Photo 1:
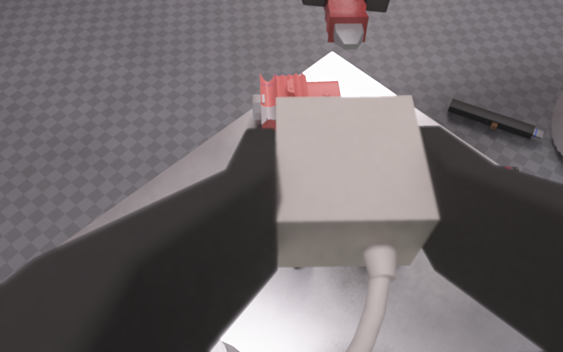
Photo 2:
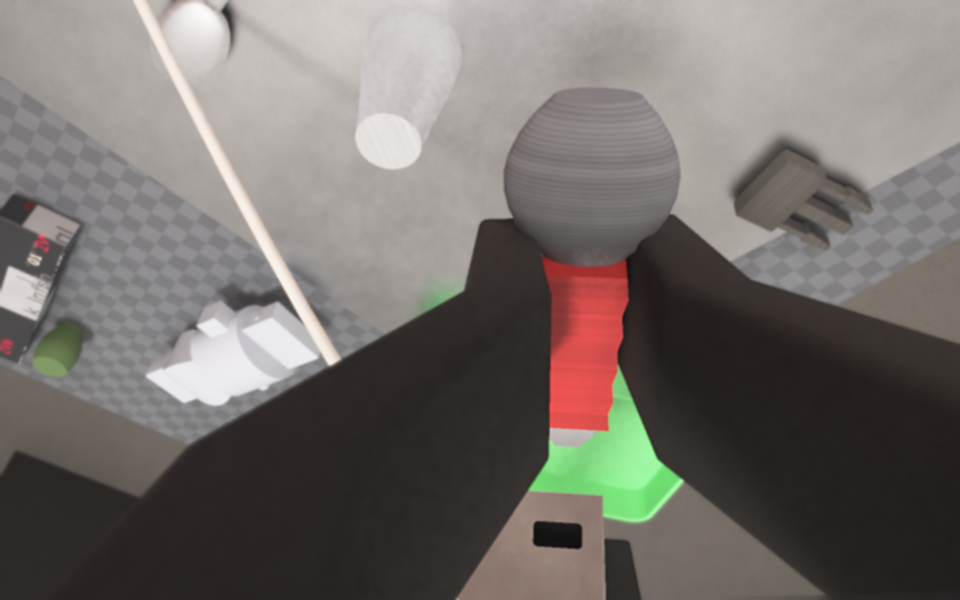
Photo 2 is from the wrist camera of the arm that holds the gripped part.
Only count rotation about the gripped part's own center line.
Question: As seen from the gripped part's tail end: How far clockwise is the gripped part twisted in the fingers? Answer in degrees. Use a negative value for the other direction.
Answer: 6.4
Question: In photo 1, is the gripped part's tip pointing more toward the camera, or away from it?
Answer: Toward
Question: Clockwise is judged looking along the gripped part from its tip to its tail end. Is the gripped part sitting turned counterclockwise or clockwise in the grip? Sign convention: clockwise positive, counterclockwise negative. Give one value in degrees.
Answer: -6.4
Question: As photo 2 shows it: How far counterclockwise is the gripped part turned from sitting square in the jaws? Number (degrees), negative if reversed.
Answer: -6.4
